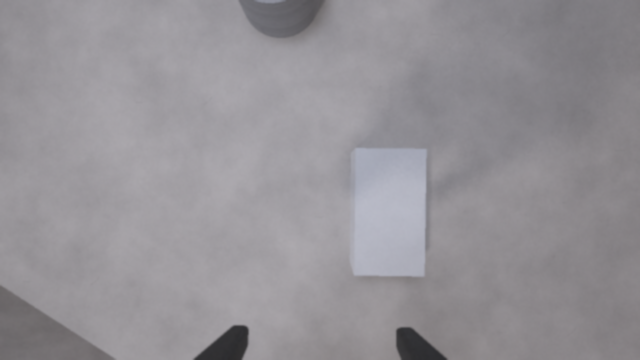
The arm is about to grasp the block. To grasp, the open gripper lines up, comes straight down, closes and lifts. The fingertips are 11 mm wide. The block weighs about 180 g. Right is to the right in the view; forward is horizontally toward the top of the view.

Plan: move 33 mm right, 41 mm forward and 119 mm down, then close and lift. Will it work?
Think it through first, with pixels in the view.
Open fingertips: (325, 207) and (400, 208)
Their height above the table: 22 mm
Way in: a finger hits the block at (410, 215).
Answer: No

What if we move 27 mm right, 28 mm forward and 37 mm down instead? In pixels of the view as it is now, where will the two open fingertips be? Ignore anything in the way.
(316, 248) and (430, 249)

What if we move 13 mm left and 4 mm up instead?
(213, 341) and (365, 343)

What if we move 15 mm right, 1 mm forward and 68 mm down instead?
(298, 276) and (392, 277)

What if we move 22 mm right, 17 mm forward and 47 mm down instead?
(308, 262) and (414, 263)
